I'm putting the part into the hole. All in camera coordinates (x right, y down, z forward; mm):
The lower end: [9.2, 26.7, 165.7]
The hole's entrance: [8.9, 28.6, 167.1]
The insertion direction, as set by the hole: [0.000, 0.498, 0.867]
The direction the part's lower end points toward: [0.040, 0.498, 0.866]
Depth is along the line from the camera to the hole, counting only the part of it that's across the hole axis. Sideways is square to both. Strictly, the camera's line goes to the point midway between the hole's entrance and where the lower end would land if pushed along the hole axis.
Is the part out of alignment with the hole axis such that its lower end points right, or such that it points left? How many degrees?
2° right

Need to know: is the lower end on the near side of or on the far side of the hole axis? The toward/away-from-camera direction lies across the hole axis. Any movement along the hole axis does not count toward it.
Far side

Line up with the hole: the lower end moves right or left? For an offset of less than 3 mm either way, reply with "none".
none
